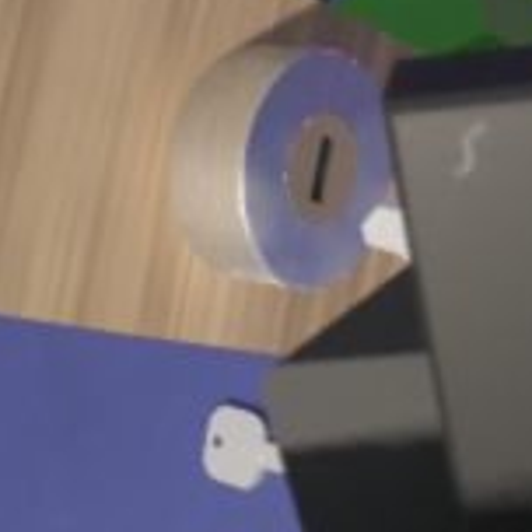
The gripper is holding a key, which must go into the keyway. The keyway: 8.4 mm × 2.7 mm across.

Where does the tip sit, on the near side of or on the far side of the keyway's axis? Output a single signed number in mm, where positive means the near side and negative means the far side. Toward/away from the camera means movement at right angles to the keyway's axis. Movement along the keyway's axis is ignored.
1.1
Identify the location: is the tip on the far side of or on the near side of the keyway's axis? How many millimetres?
near side, 1.1 mm
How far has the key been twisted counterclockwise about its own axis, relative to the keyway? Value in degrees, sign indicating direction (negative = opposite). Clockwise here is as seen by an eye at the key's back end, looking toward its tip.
37
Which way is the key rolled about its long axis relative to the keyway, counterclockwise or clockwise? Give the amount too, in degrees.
counterclockwise, 37°
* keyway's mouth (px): (322, 169)
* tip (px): (370, 230)
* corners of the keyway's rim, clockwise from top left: (322, 134), (335, 139), (322, 204), (309, 200)
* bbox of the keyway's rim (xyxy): [309, 134, 335, 204]
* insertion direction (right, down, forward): [-0.88, -0.10, 0.46]
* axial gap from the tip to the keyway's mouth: 9.5 mm
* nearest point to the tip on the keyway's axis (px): (382, 176)
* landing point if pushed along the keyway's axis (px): (310, 221)
